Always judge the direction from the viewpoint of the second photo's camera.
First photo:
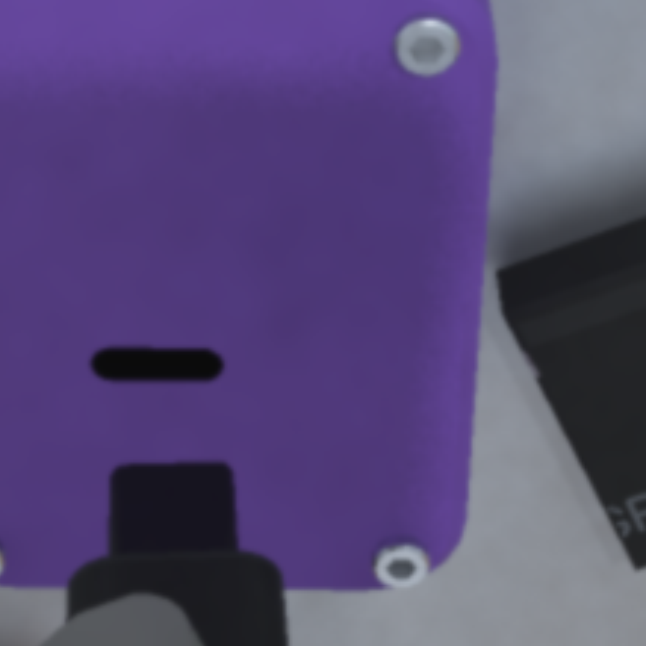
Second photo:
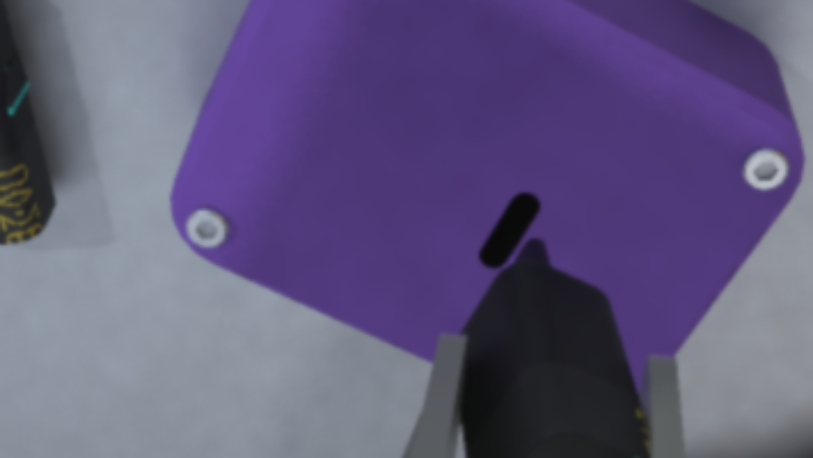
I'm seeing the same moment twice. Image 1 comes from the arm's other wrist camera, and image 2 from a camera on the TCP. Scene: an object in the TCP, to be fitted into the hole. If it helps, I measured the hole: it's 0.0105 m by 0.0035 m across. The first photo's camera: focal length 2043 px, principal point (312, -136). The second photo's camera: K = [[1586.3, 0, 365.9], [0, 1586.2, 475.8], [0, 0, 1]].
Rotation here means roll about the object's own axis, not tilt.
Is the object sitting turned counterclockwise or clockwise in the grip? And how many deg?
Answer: Clockwise, 25 deg

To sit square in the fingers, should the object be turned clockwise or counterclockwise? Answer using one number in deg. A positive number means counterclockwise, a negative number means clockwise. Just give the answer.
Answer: 25
